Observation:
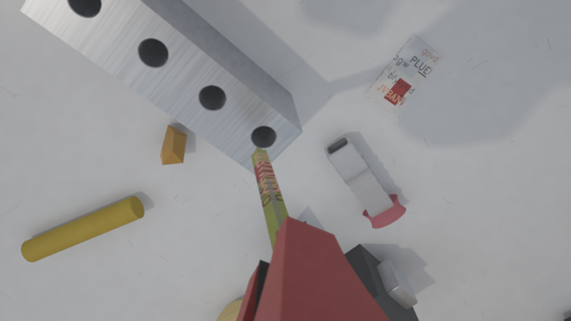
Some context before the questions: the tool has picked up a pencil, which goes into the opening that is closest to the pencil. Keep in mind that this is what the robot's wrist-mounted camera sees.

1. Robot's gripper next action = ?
Swing the pencil's rear end 4° to the left and 10° away from the viewer, pivoting on its leading end. Shift the pencil 3.3 mm to the right. Then slide it straight in.
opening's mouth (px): (263, 137)
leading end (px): (257, 147)
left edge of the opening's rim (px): (251, 138)
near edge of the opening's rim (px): (262, 126)
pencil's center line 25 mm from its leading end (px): (263, 168)
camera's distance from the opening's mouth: 19.1 cm
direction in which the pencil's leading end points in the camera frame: [-0.16, -0.36, 0.92]
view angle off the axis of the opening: 28°
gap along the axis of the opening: 9.9 mm
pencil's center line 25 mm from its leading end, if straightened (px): (260, 178)
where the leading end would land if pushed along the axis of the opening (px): (256, 137)
